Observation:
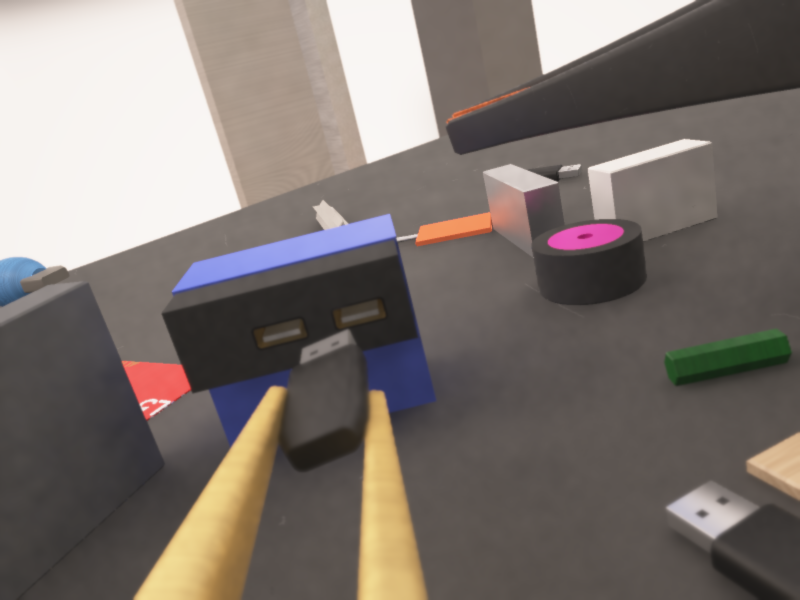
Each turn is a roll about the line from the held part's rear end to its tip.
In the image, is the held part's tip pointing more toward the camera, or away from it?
Away

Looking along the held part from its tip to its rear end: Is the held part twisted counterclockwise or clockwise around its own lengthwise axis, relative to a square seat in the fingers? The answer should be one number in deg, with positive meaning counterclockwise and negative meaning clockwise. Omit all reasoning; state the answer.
-26

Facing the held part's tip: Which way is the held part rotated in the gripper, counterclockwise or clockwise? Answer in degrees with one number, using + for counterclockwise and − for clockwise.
-26
